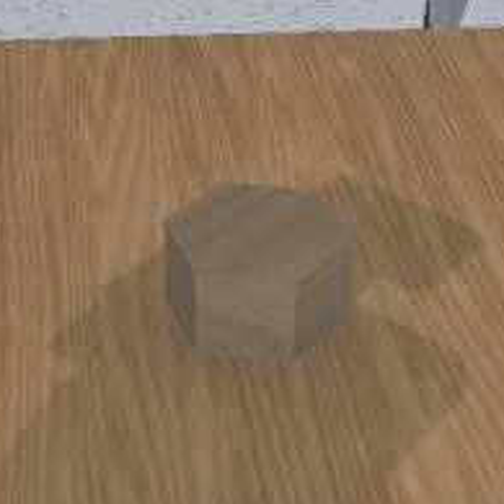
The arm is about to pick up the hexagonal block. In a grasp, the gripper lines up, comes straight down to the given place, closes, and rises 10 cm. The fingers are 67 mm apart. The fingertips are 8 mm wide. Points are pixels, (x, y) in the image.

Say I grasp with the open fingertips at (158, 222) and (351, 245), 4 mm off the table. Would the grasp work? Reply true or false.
false
